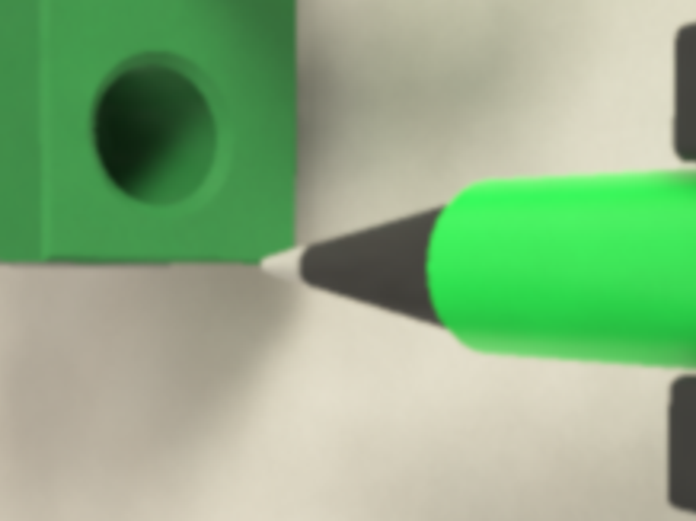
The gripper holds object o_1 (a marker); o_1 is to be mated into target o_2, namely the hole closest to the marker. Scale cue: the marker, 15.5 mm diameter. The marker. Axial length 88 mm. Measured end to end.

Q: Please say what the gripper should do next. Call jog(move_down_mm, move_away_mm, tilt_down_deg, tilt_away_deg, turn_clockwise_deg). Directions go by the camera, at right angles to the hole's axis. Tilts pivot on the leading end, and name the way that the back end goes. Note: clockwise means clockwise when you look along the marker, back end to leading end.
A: jog(-14.7, 0.1, 1, 2, 0)
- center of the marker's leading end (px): (267, 265)
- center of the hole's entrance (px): (163, 135)
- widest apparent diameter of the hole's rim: 143 px
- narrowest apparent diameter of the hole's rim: 122 px
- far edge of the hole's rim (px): (223, 135)
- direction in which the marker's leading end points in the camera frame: [-0.67, -0.05, 0.74]
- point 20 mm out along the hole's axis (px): (264, 125)
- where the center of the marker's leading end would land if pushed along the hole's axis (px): (170, 262)
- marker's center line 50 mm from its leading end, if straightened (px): (623, 275)
